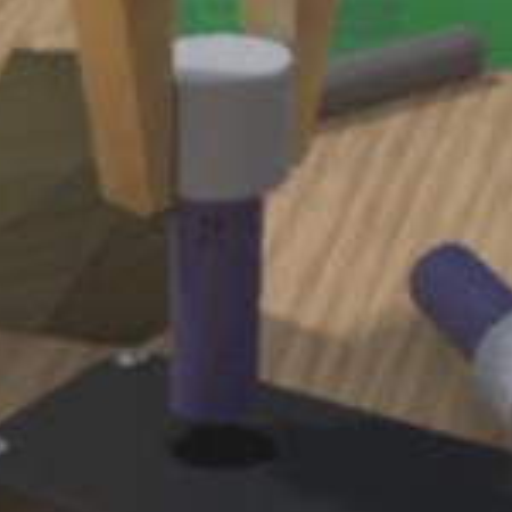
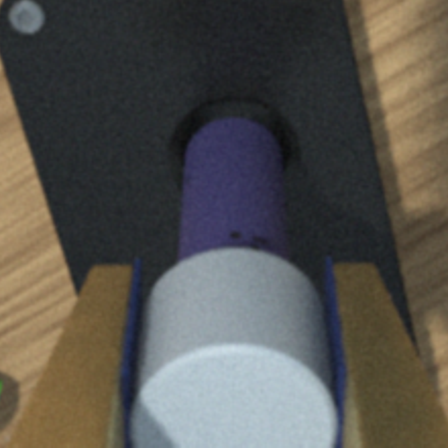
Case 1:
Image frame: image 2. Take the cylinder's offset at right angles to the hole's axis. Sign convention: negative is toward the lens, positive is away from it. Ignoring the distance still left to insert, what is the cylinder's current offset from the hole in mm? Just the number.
-2.1
